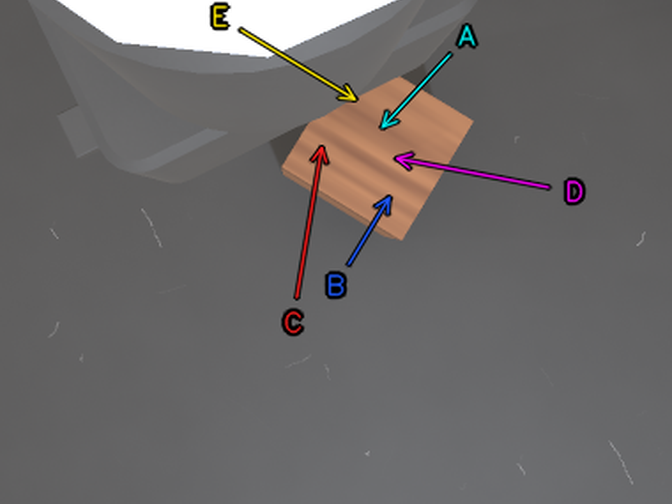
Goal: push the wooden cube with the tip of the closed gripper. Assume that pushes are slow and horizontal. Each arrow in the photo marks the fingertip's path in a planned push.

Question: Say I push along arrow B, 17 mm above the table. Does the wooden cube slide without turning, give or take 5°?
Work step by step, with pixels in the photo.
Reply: The push goes from (348, 264) to (389, 198).
In the photo, it goes mostly up.
The center of mass is at (370, 150).
The push's line passes right of the center of mass.
Pushing up, right of the center of mass, turns it counterclockwise.
Answer: No
